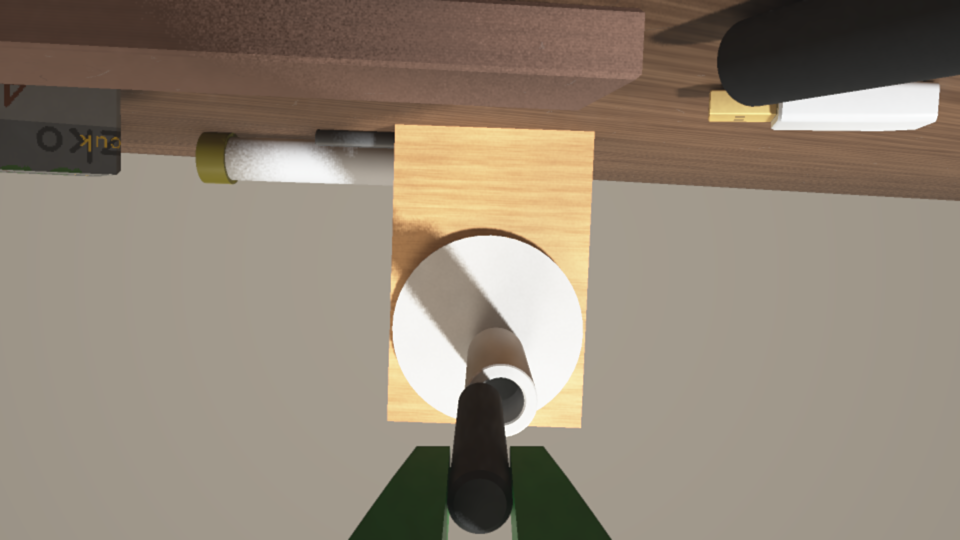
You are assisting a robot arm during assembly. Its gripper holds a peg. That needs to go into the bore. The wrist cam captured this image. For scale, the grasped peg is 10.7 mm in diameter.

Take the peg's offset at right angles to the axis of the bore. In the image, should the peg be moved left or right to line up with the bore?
Right
